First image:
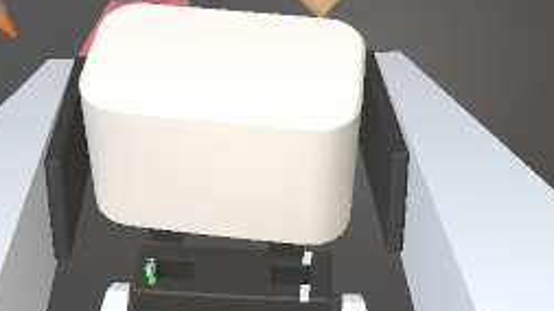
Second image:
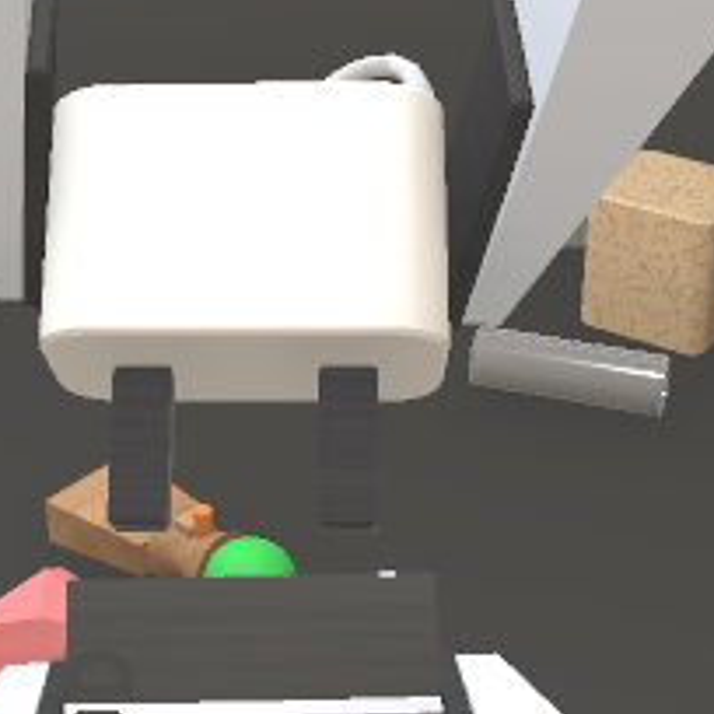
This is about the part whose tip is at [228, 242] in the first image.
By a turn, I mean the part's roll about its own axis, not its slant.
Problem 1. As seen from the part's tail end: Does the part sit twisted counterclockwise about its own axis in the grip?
no
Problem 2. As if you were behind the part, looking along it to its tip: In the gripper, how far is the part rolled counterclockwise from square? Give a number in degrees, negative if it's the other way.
-9
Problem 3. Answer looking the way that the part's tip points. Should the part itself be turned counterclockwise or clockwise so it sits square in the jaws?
counterclockwise
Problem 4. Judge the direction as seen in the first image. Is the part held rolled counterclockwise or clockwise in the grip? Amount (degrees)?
clockwise, 9°
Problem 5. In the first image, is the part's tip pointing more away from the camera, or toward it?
away
